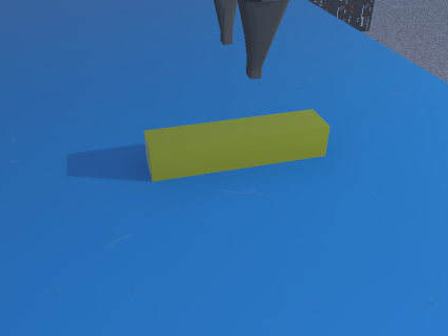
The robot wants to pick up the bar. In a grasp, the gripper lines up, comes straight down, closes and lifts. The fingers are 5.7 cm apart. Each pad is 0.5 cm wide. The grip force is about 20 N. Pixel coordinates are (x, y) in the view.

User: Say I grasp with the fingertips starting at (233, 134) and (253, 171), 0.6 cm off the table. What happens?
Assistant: It's held firmly, and lifts cleanly.
